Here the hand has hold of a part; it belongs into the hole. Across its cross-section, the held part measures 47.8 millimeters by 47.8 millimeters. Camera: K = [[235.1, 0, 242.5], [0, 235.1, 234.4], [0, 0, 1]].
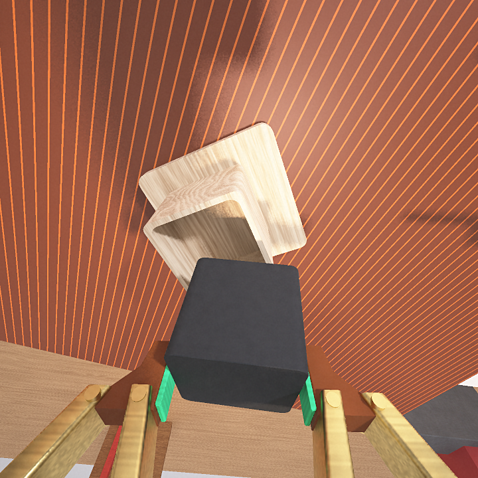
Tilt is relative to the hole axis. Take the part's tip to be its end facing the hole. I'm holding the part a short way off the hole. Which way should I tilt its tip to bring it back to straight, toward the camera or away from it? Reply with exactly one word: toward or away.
away
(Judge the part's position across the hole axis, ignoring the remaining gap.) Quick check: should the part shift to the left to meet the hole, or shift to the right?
It should shift to the left.
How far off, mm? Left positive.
-19.8 mm
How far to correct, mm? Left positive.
19.8 mm
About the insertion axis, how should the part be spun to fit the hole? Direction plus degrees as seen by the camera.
CCW 24°
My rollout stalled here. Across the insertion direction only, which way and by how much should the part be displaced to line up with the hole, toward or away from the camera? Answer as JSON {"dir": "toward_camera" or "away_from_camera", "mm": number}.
{"dir": "toward_camera", "mm": 14.6}
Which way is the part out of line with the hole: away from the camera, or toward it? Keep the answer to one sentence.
It is out of line away from the camera.
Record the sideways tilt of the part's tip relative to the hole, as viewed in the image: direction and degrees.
Right, 4°
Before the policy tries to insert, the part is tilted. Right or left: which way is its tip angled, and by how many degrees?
Right, 4 degrees
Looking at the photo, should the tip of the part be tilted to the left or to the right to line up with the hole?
To the left.
